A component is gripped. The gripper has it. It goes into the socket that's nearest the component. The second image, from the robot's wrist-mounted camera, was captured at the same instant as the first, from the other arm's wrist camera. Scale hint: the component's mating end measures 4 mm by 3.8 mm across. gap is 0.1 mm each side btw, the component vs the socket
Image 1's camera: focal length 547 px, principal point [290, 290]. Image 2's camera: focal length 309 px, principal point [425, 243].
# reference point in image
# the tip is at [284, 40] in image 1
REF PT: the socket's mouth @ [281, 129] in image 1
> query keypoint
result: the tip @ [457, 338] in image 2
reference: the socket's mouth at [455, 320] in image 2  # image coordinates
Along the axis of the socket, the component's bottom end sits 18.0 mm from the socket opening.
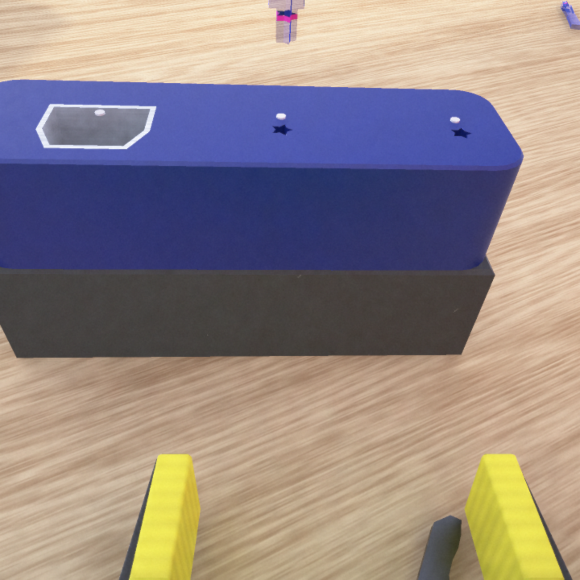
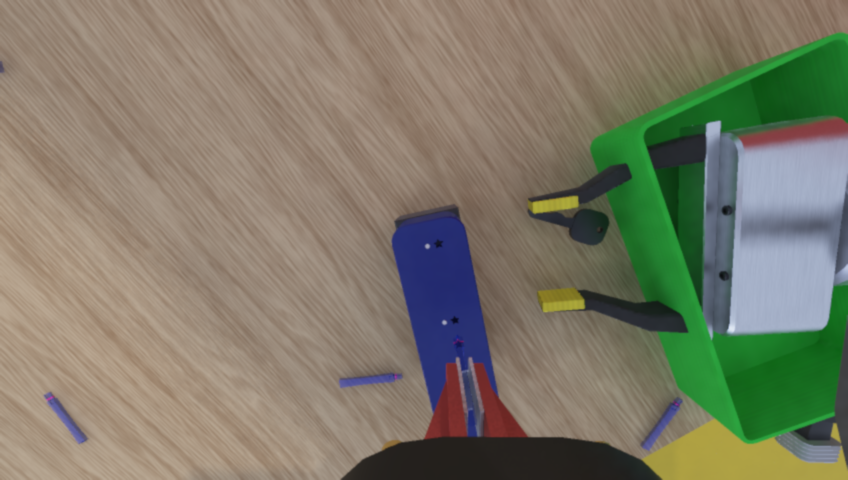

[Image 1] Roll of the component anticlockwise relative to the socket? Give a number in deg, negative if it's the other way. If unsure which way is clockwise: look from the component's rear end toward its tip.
0
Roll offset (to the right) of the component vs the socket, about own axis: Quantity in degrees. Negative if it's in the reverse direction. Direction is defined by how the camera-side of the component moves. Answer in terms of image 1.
0
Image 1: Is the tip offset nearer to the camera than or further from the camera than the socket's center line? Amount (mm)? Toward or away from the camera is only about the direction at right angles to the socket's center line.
Further, 0.1 mm
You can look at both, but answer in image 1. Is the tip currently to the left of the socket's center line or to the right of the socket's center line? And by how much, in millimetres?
0.0 mm
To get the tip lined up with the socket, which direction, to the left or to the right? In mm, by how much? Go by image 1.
0.0 mm
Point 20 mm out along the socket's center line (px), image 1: [285, 29]
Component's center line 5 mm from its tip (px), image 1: [286, 11]
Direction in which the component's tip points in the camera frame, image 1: [-0.04, 0.70, 0.71]
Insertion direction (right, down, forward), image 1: [-0.04, 0.71, 0.71]
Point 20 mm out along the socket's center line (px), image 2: [458, 340]
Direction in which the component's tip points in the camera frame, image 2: [0.02, -0.19, 0.98]
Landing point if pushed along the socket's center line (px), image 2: [454, 320]
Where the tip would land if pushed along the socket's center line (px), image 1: [281, 129]
